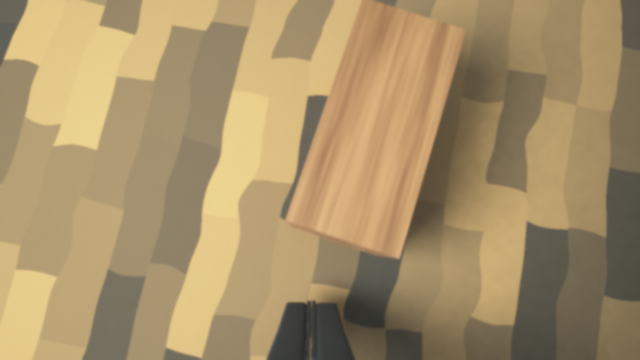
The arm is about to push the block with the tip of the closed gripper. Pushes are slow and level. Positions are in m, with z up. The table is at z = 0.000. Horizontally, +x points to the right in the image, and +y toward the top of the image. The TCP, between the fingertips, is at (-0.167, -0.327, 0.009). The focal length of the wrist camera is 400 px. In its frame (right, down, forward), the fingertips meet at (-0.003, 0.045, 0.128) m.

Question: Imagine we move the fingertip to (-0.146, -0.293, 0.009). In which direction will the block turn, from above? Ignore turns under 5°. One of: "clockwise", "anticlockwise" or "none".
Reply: anticlockwise
